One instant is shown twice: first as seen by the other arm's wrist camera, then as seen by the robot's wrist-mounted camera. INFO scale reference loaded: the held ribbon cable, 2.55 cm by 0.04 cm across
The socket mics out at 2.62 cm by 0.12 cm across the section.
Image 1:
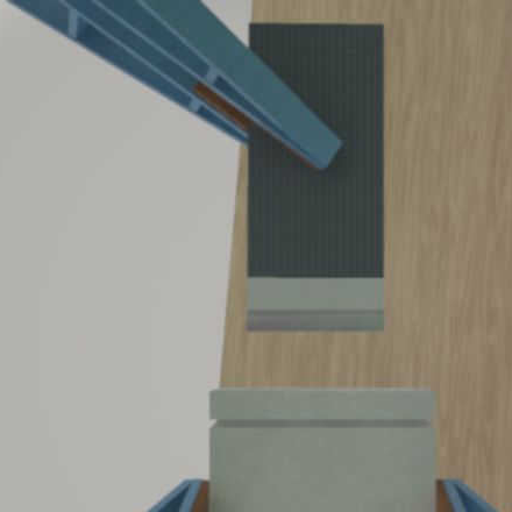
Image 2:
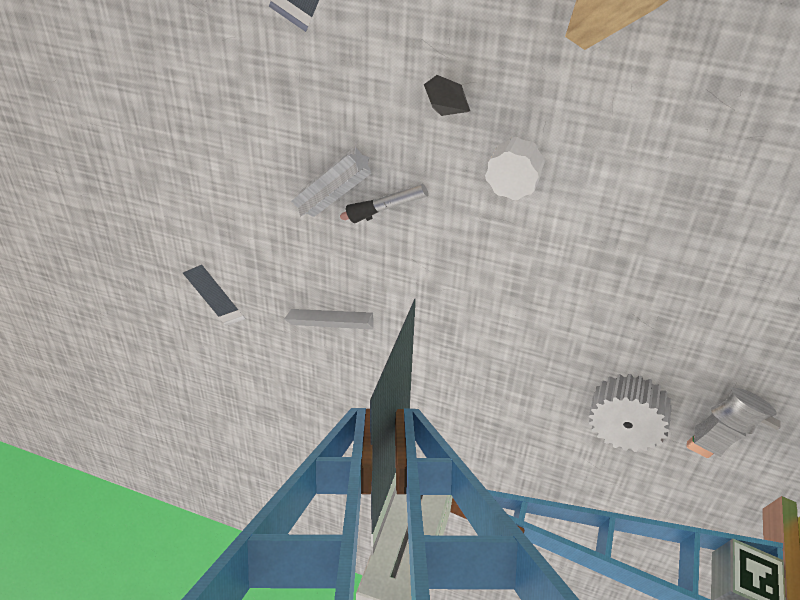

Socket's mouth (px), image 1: (322, 389)
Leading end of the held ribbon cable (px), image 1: (315, 331)
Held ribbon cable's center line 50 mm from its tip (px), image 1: (316, 65)
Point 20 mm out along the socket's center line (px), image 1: (323, 278)
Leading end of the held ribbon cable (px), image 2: (390, 505)
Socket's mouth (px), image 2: (409, 527)
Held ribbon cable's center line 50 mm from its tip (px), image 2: (393, 373)
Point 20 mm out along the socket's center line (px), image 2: (412, 486)
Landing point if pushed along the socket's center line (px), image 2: (389, 527)
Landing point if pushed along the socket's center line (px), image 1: (315, 388)
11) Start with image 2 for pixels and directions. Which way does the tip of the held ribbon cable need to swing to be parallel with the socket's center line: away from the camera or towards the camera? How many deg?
0°
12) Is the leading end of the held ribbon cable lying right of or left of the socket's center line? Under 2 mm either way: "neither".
Left
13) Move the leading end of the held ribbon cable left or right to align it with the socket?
Right
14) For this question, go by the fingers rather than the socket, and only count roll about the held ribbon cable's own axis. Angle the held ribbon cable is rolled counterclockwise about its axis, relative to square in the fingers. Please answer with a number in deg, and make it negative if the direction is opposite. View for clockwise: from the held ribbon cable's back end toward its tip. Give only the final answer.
-18
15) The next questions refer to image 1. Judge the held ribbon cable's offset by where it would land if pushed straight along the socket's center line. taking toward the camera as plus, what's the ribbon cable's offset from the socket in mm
-4.8 mm
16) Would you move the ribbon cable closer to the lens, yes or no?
Yes
